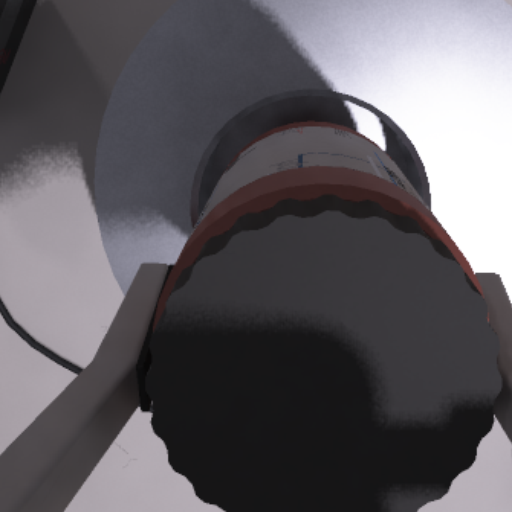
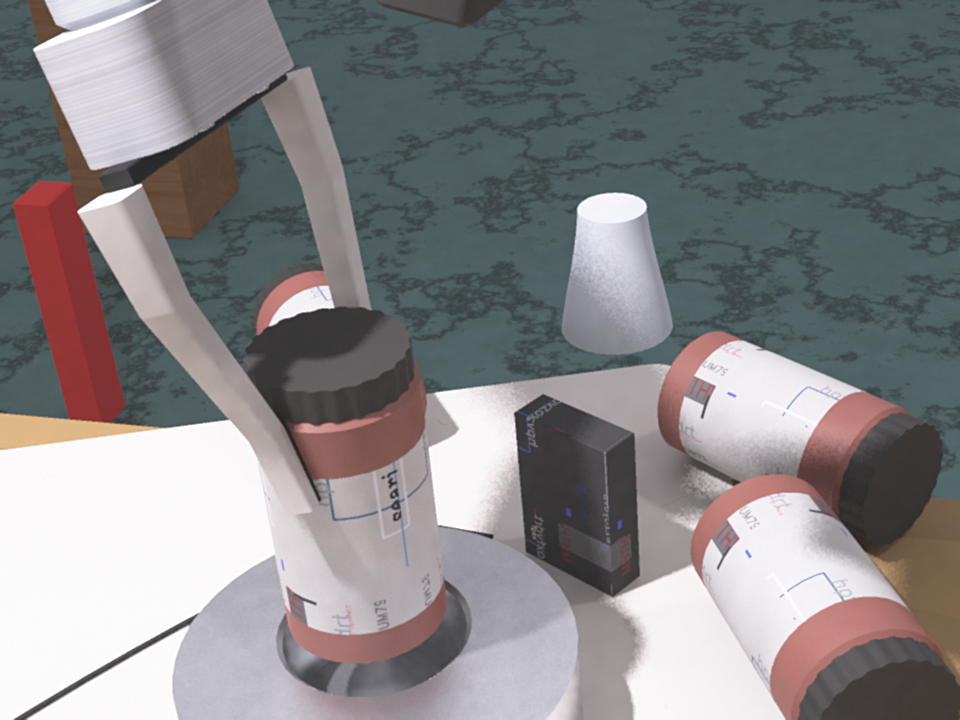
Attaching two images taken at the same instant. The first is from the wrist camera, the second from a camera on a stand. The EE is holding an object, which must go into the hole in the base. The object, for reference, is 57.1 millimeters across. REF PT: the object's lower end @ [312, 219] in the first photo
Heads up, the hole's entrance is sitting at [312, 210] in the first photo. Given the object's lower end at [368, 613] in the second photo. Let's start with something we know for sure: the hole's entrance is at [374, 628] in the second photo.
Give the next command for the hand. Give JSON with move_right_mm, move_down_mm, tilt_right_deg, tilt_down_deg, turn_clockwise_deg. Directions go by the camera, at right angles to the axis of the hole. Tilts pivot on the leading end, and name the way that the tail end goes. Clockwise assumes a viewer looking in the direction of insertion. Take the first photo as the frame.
{"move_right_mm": 0.0, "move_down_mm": -1.4, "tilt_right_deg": 0, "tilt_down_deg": 0, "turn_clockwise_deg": 0}
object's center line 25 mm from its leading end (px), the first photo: [314, 242]
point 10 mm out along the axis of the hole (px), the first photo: [313, 217]
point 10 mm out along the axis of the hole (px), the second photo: [370, 606]
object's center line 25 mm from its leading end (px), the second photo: [359, 557]
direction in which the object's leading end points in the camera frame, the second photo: [0.08, 0.86, 0.51]
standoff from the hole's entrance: 6.8 mm
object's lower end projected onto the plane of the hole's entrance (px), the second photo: [370, 627]
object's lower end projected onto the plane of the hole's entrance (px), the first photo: [312, 214]
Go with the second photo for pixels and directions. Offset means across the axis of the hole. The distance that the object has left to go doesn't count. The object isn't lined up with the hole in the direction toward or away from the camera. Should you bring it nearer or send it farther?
Nearer
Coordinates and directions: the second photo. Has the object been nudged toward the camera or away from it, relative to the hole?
Away from it
